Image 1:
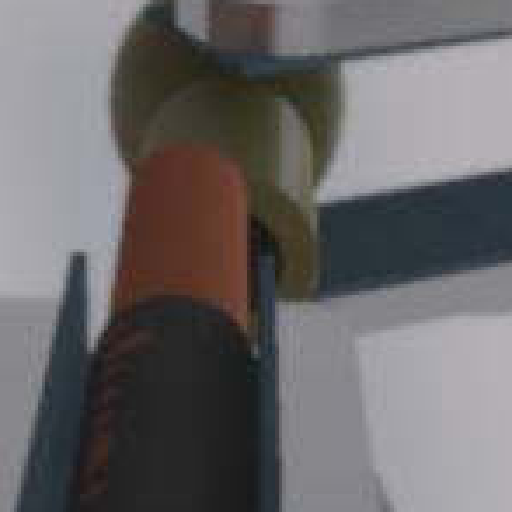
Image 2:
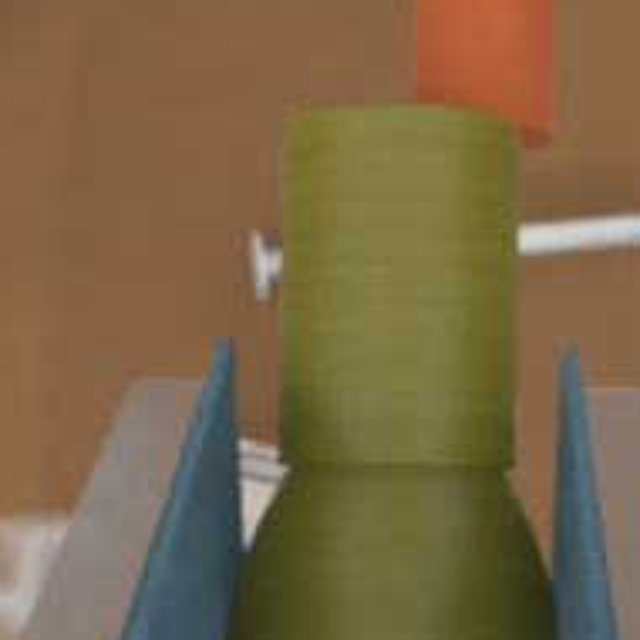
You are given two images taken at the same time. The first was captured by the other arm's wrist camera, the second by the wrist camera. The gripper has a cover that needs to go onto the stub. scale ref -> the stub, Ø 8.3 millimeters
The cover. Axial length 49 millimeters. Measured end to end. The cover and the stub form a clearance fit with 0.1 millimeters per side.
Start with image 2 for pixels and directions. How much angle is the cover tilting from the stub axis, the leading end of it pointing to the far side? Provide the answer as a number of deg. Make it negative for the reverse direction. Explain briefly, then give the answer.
If it were straight, the cover would be seen about 77° from end-on
It's seen about 77° from end-on
Its back end leans 77 - 77 = 0°
Answer: 0
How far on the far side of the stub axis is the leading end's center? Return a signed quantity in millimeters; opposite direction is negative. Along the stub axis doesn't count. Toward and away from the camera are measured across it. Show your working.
Image 2: leading end at (402, 129), stub at (482, 138)
Image 1: leading end at (222, 264), stub at (186, 201)
Let g be the gap along the axis, d the offset away from image 2's camera, and s the offset to the right in image 2
s ≈ -4.6 mm
In image 2 it looks -0.4 mm out along the axis: 0.98 g + 0.22 d + 0.01 s = -0.4
In image 1 it looks 2.8 mm across the axis (right is positive): -1.0 d - 0.06 s = 2.8
Solving: g = 0.2 mm, d = -2.5 mm
Answer: -2.5
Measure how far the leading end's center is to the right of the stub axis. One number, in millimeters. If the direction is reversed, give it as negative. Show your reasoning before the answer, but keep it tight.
Leading end at (402, 129), stub at (482, 138)
Gap along the axis ≈ 0.1 mm
Pushed straight on, it lands at (402, 126)
Its miss has a component of 80.4 px left
Scale that way ≈ 17.34 px/mm
Offset = 80.4 / 17.34 = 4.6 mm
Answer: -4.6
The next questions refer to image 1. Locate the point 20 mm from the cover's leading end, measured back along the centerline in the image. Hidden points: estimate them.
(226, 158)
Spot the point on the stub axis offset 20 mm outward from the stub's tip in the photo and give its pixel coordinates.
(194, 101)
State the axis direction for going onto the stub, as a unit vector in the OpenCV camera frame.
[-0.02, 0.54, -0.84]
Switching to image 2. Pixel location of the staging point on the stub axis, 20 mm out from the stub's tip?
(476, 480)
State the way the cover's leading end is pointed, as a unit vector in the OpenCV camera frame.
[0.02, -1.00, -0.01]
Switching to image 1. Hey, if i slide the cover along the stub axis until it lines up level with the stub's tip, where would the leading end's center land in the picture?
(222, 265)
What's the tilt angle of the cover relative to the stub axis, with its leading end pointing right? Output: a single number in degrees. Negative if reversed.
0
